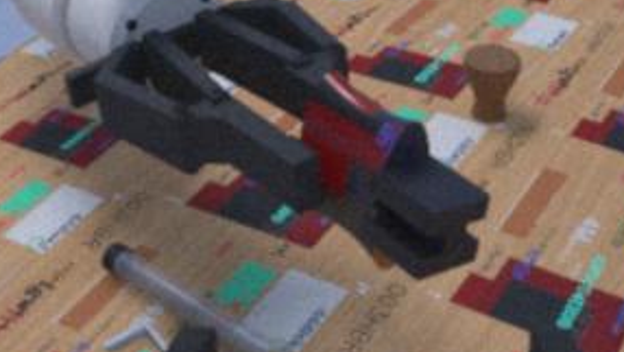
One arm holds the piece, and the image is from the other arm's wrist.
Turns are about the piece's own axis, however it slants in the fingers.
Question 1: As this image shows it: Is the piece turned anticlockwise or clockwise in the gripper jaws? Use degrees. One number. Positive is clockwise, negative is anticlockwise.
13
